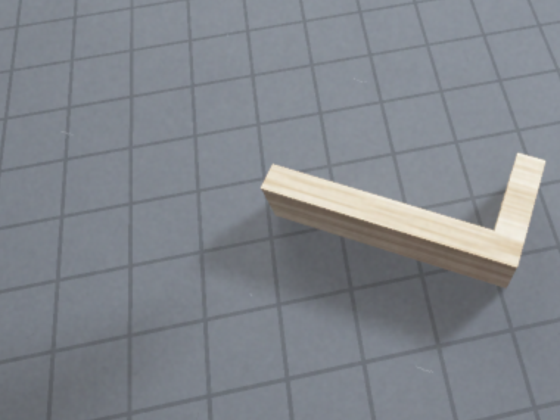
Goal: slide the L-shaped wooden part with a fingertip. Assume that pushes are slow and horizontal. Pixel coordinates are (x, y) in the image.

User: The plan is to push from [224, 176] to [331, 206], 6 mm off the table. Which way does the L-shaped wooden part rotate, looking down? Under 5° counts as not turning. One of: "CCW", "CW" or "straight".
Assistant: straight
